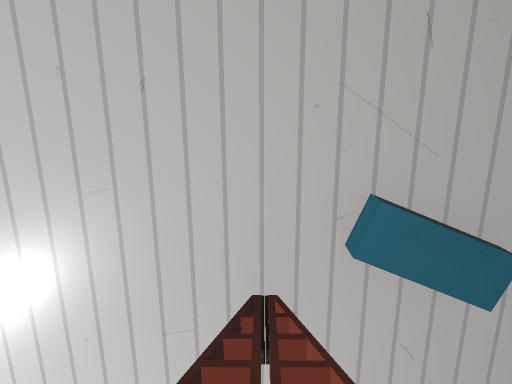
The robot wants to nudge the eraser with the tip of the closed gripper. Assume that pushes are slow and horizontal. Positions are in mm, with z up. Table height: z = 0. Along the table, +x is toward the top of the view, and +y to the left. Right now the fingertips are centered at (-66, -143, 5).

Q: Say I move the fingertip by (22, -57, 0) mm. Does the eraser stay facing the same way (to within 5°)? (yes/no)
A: no

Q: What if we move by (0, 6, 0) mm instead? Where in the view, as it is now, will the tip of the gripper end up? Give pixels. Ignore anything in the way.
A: (249, 300)
